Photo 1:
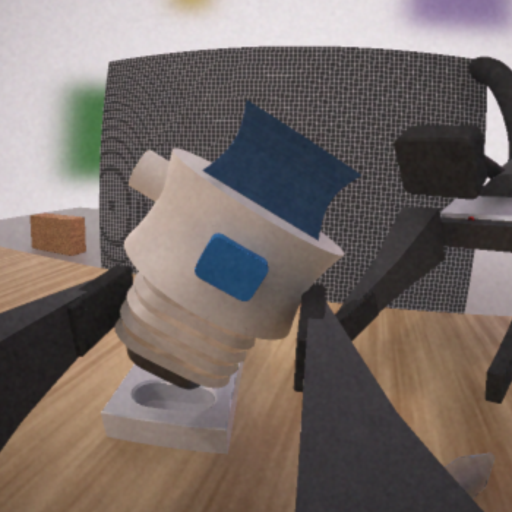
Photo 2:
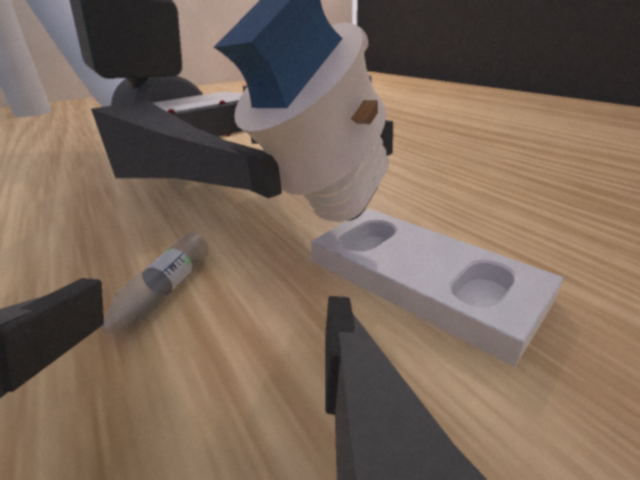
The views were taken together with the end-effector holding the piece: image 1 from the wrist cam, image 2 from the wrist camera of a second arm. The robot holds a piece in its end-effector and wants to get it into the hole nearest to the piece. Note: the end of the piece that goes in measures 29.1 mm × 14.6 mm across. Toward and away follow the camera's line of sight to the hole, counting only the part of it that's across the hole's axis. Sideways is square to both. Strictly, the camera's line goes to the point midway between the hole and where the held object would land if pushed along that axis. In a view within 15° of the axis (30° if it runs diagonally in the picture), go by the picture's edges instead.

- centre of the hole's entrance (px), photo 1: [173, 394]
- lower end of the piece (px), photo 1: [163, 365]
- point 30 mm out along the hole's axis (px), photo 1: [166, 323]
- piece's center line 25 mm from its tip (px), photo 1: [194, 311]
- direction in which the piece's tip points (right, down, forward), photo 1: [-0.55, 0.83, 0.12]
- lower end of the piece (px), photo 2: [357, 198]
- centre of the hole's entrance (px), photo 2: [368, 234]
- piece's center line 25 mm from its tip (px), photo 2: [339, 159]
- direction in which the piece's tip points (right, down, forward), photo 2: [0.39, 0.57, 0.72]
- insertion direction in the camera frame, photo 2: [0.03, 0.86, 0.51]
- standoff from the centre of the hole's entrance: 17.1 mm
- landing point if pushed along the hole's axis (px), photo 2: [357, 229]
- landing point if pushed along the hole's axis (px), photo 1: [168, 405]

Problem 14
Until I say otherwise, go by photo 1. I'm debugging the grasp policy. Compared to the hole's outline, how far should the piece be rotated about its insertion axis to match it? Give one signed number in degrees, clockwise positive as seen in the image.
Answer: 6°

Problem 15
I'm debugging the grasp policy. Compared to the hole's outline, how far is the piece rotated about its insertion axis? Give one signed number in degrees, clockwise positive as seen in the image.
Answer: -6°

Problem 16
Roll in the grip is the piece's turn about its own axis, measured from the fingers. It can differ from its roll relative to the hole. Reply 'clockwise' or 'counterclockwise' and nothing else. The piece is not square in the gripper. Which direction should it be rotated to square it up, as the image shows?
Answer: clockwise

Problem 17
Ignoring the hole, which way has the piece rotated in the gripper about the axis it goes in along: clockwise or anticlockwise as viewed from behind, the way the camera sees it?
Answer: anticlockwise

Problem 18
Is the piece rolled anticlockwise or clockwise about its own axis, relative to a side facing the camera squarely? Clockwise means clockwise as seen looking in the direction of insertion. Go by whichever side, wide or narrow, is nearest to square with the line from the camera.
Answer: anticlockwise

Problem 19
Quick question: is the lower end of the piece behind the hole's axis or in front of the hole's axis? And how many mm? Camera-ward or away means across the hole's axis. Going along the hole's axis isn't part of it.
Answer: in front, 6.7 mm

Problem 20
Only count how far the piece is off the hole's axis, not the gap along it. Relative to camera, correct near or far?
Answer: Far

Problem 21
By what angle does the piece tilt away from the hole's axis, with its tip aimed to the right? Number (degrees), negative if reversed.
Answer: -27

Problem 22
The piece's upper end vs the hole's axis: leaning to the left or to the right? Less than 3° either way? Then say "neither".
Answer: right

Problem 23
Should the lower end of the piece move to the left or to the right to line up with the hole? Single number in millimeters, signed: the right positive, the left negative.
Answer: +2.4

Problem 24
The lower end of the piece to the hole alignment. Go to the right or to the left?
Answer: right

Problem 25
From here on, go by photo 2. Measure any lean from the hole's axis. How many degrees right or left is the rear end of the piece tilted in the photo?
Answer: 19° left.
